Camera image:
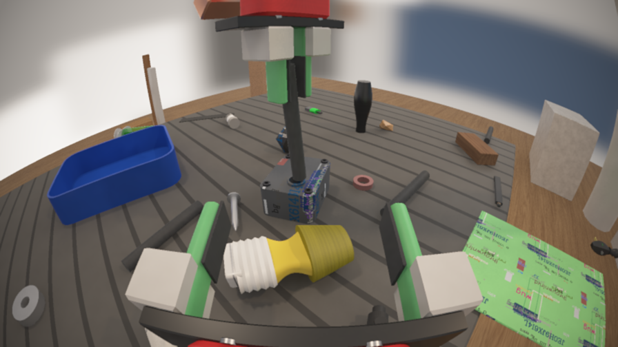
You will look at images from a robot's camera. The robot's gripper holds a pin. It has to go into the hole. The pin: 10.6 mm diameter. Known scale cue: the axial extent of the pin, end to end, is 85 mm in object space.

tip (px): (299, 176)
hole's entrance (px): (296, 179)
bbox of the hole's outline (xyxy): [288, 175, 303, 183]
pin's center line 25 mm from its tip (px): (296, 148)
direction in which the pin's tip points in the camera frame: [0.08, 0.81, 0.58]
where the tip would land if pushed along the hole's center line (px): (299, 180)
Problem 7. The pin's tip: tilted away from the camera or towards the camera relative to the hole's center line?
away
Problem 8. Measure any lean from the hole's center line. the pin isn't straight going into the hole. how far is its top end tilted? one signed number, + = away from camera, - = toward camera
-4°
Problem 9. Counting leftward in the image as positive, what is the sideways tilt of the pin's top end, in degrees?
5°
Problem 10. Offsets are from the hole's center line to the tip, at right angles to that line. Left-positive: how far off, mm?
-3 mm
